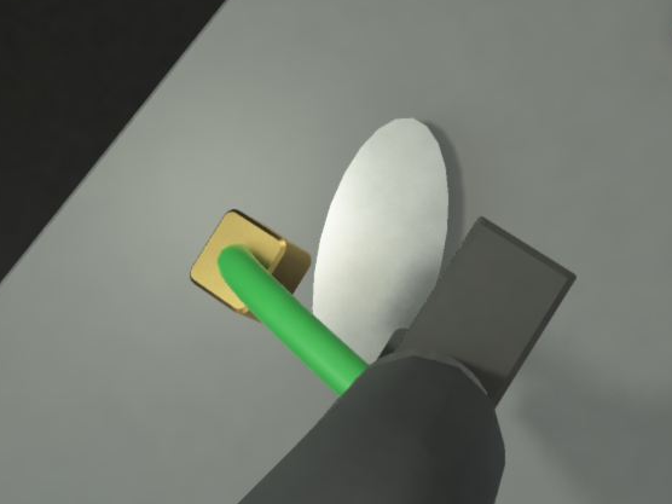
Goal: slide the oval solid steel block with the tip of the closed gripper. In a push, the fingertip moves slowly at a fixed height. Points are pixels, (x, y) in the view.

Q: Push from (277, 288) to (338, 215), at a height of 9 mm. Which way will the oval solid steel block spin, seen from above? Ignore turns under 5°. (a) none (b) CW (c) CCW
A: b
